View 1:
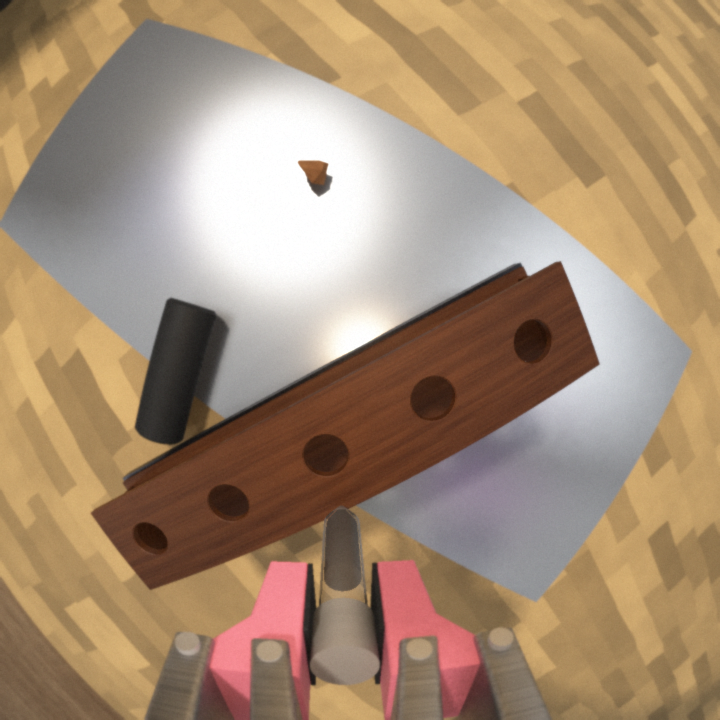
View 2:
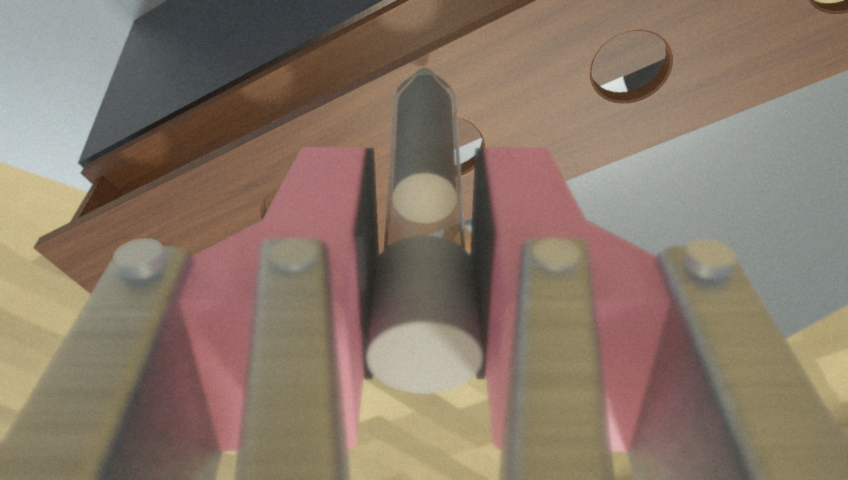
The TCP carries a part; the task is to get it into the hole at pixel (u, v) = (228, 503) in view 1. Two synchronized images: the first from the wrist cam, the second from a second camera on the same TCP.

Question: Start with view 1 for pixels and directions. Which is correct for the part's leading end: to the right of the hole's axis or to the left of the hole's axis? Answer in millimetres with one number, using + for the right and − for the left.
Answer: 37.9
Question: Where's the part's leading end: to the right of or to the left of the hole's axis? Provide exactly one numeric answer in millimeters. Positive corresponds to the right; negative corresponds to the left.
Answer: 37.9
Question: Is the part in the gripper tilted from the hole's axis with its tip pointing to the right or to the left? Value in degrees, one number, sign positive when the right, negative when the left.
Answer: 1
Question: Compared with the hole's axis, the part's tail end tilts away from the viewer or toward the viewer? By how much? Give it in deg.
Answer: 0 degrees
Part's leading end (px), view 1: (341, 509)
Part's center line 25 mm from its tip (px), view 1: (342, 551)
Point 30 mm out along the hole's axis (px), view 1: (204, 552)
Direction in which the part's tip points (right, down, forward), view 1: [-0.05, -0.14, 0.99]
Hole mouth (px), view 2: (631, 68)
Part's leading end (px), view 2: (424, 74)
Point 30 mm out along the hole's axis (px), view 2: (670, 160)
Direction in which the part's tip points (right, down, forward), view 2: [0.00, -0.68, 0.74]
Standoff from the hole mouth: 2.4 mm
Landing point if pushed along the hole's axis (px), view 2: (424, 67)
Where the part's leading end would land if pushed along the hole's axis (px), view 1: (341, 505)
